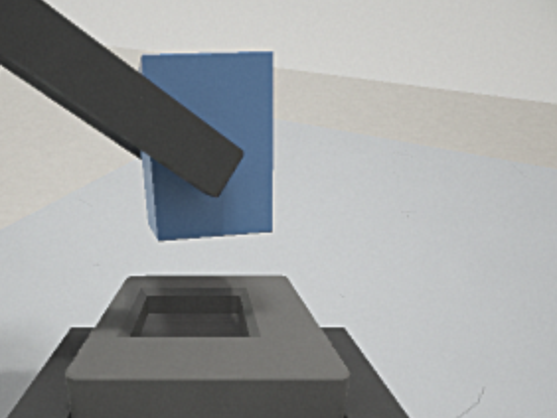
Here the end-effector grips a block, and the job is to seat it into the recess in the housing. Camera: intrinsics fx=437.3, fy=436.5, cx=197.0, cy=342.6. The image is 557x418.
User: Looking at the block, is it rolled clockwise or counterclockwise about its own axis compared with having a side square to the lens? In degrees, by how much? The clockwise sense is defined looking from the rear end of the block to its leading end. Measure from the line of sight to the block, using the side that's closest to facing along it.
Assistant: counterclockwise, 10°
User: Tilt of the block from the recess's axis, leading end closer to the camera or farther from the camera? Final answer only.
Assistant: closer
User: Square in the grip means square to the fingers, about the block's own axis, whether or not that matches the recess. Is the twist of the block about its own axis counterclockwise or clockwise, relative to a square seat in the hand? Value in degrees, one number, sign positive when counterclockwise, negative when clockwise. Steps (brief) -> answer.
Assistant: Across its leading end, its midline runs from [152, 232] to [252, 224]
Square in the fingers, that would run from [152, 232] to [252, 224]
So it's rolled about 0°
Answer: 0
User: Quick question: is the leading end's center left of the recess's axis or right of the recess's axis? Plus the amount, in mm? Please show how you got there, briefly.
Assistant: Leading end at [203, 228], recess at [191, 308]
Gap along the axis ≈ 19.6 mm
Pushed straight in, it lands at [203, 300]
Its miss has a component of 11.8 px right
Scale that way ≈ 3.7 px/mm
Offset = 11.8 / 3.7 = 3.2 mm
Answer: right, 3.2 mm
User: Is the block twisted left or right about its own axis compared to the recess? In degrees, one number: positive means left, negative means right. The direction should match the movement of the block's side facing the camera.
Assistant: -11
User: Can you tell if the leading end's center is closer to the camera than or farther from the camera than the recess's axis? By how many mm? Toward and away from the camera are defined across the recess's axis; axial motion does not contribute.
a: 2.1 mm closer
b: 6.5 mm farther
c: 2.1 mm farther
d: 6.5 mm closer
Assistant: b
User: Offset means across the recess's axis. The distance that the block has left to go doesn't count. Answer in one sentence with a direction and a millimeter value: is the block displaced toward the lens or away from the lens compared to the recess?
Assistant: It is displaced 6.5 mm away from the lens.
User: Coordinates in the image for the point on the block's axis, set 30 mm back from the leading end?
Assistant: [196, 97]
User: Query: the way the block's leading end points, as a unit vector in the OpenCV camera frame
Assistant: [0.06, 0.93, 0.37]
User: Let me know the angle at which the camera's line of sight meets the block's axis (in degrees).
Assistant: 83°
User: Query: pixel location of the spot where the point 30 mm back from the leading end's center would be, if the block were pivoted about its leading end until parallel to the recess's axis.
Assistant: [202, 96]
